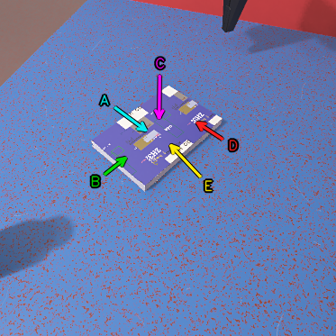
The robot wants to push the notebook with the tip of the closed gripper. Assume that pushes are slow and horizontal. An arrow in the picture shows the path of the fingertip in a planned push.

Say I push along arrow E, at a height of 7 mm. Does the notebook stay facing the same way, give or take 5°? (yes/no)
yes
